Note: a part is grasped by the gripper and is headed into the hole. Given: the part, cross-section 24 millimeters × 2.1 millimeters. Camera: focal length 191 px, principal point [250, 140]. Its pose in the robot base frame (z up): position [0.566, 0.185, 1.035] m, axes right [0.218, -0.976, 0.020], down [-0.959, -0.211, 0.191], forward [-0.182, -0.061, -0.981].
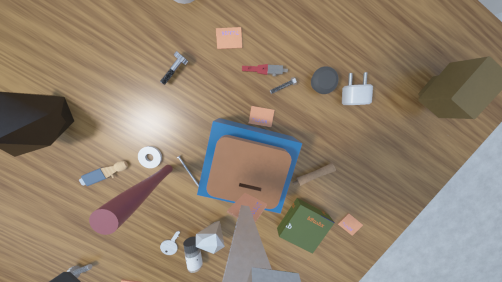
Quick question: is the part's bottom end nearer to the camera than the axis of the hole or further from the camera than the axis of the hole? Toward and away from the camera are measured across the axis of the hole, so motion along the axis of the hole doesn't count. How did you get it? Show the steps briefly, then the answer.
Leading end at [255, 198], hole at [250, 187]
Gap along the axis ≈ 34.7 mm
Pushed straight in, it lands at [254, 183]
Its miss has a component of 3.0 px nearer to the camera
Scale that way ≈ 0.83 px/mm
Offset = 3.0 / 0.83 = 3.6 mm
Answer: nearer
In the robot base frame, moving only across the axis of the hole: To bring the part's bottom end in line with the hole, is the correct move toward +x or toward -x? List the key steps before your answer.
Move to the right ≈ -4.6 mm, along [0.28, -0.96, 0.00]
Move further from the camera ≈ 3.6 mm, along [-0.96, -0.28, 0.00]
x: -4.6 × 0.28 + 3.6 × -0.96 = -4.7 mm
Answer: -x
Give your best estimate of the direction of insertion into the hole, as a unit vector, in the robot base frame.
[0.00, 0.00, -1.00]
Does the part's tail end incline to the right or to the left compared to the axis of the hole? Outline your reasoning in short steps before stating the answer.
Leading end at [255, 198]
10 mm back along its center line: [251, 204]
If it were straight, that would be at [256, 204]
The difference has a component of 5.0 px to the left
At about 1.12 px/mm, that's 5.0 / 1.12 = 4.5 mm
Its tail end leans asin(4.5 / 10) = 27° that way, so its leading end points to the right
Answer: left
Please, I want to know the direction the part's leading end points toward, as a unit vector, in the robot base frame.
[0.15, -0.42, -0.89]
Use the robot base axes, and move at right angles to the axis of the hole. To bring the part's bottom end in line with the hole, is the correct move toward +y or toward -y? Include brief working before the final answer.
Move to the right ≈ -4.6 mm, along [0.28, -0.96, 0.00]
Move further from the camera ≈ 3.6 mm, along [-0.96, -0.28, 0.00]
y: -4.6 × -0.96 + 3.6 × -0.28 = 3.4 mm
Answer: +y
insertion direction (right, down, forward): [-0.02, -0.19, 0.98]
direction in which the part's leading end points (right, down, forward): [0.43, -0.23, 0.87]
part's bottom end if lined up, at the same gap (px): [251, 202]
